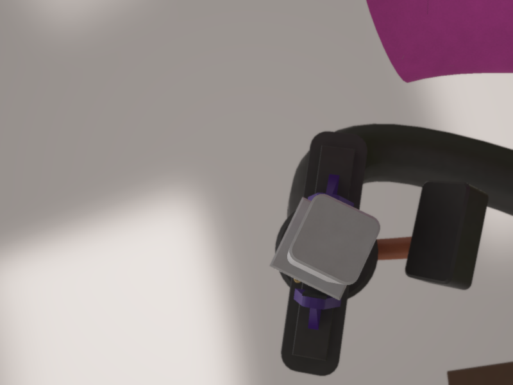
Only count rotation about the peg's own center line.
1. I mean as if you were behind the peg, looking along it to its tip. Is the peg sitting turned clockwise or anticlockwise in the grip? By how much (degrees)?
Anticlockwise, 17°
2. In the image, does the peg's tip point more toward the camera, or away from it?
Toward
